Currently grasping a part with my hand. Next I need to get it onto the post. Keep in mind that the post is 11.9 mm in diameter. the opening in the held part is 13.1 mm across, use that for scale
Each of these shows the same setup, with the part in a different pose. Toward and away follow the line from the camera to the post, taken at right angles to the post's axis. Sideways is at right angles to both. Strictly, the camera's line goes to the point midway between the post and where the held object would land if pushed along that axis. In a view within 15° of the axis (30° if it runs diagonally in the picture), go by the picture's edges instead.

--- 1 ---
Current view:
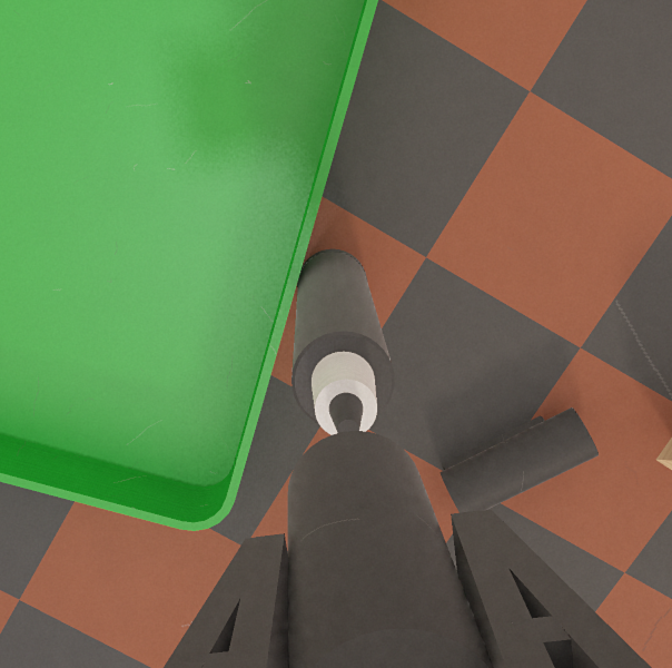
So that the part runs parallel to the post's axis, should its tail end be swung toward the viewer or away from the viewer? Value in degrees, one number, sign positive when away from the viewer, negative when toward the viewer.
2
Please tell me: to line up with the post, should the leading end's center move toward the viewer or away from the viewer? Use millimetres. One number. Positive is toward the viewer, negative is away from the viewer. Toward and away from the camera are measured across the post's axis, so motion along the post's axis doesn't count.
-9
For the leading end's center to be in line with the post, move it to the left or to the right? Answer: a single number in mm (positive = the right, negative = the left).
0

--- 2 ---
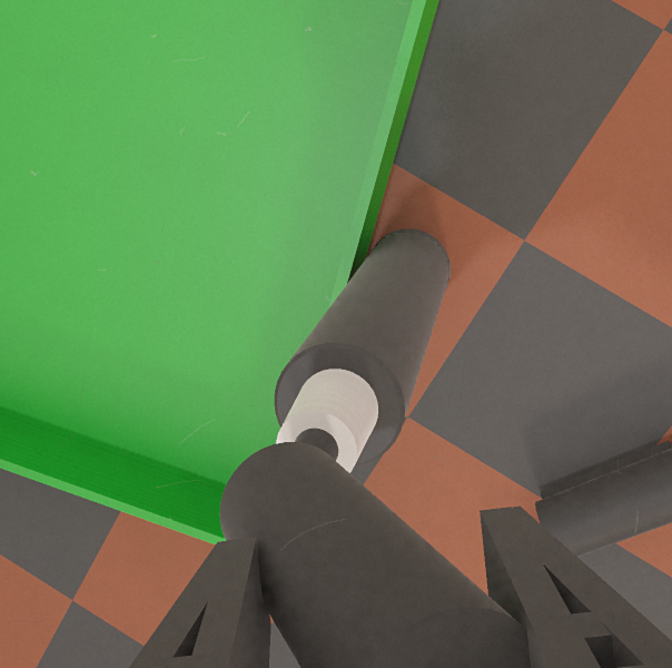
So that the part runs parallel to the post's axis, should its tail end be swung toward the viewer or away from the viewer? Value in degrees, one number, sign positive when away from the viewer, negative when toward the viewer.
20
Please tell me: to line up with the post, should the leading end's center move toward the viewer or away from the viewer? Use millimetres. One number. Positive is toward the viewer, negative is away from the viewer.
0
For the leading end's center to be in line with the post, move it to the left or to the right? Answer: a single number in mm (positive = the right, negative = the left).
0

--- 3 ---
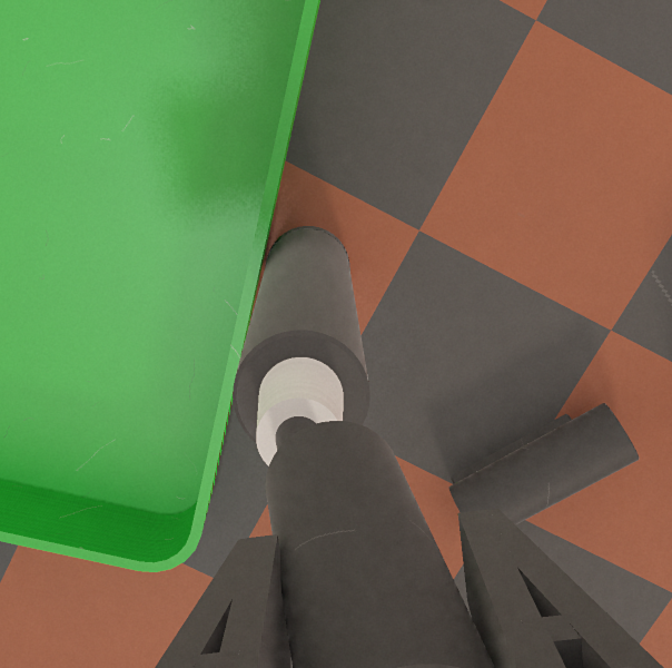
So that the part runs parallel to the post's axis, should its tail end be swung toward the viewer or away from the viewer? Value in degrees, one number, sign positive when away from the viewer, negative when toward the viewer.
-3
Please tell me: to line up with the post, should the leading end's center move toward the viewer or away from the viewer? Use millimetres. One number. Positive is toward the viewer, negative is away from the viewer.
1
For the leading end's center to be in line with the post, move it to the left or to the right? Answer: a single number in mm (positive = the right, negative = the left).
-4

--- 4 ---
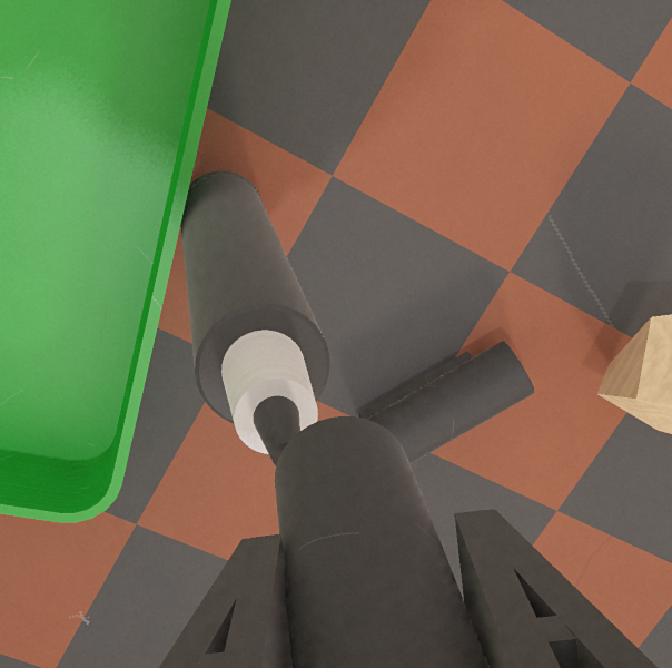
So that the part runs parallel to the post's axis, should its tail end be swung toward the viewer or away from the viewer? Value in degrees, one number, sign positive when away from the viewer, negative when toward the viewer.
3
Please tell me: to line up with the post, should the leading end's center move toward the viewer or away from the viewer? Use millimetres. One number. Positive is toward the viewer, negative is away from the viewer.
2
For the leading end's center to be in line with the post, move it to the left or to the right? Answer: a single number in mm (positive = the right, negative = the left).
-5

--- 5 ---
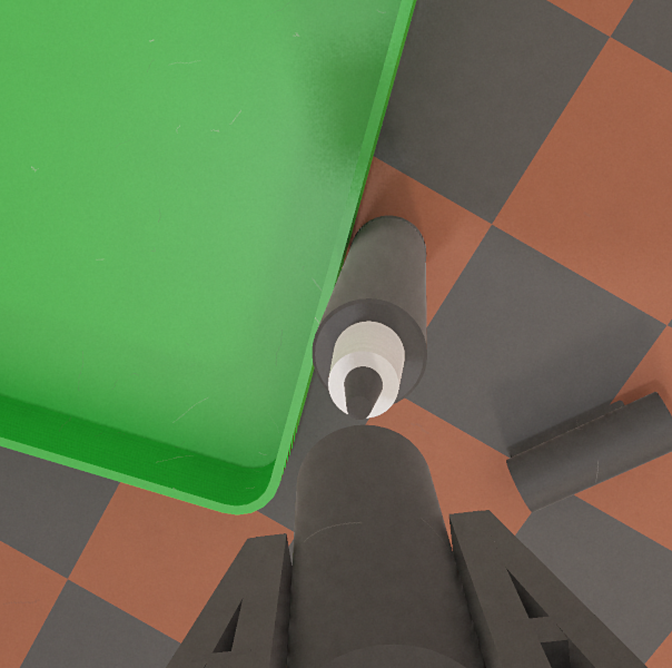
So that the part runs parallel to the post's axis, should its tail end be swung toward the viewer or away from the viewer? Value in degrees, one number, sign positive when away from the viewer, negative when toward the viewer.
1
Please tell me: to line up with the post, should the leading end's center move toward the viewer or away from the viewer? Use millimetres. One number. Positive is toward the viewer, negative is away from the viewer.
-1
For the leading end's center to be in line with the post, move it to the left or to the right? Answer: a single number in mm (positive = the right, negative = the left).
-2

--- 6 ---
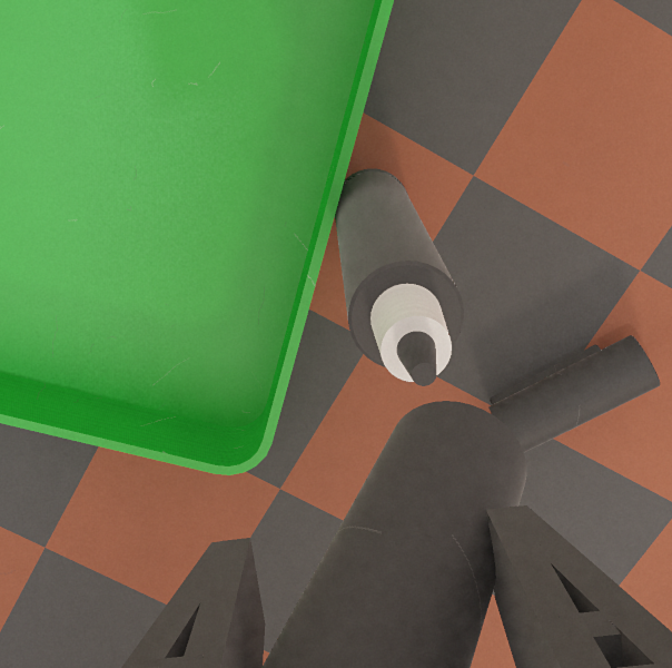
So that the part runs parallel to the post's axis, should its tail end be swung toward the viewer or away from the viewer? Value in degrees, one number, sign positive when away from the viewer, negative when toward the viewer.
0
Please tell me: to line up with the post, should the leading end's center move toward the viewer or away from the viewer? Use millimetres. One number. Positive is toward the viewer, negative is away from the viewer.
-2
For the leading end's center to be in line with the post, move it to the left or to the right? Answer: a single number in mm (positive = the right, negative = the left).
-1

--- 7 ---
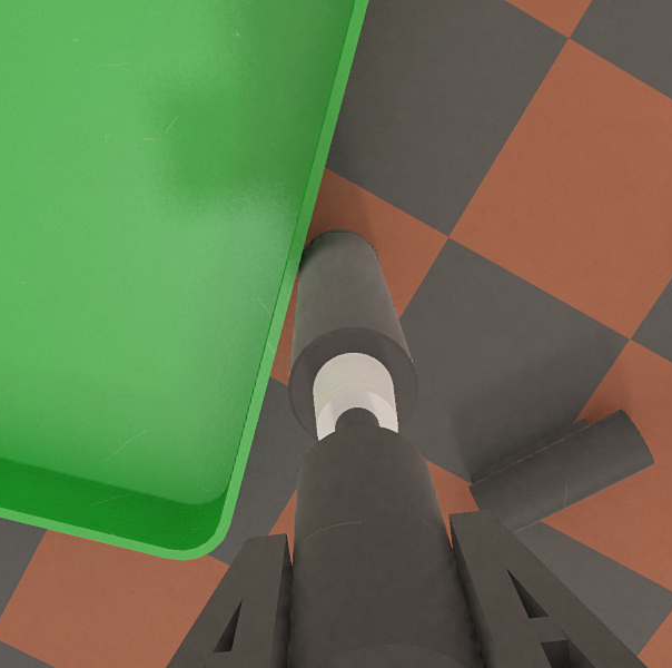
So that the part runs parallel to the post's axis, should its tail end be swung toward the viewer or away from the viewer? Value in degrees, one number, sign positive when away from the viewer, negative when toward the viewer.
0
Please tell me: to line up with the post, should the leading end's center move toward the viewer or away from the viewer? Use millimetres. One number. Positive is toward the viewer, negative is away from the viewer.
0
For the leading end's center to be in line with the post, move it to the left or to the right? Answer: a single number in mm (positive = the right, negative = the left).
0

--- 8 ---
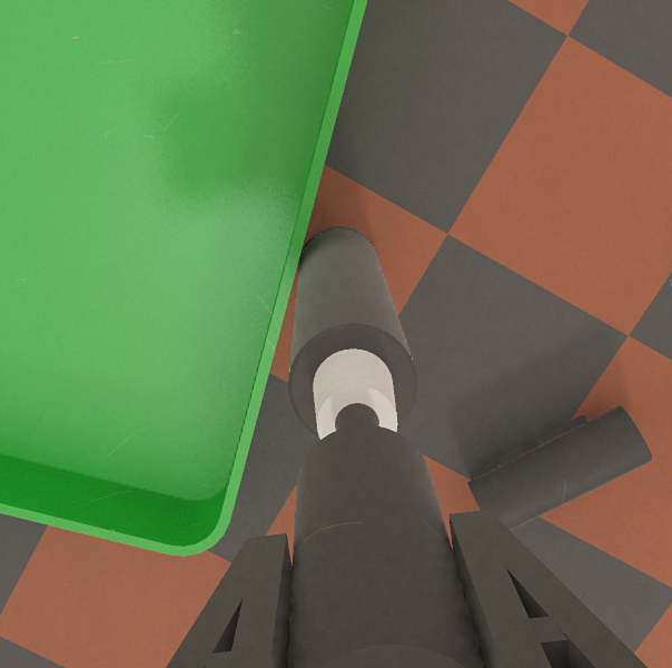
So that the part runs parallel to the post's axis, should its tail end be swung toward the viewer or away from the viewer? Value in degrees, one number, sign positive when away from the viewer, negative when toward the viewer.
0
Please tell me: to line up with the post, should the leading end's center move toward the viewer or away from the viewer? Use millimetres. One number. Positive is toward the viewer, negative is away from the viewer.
0
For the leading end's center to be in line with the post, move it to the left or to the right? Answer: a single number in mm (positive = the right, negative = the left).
0
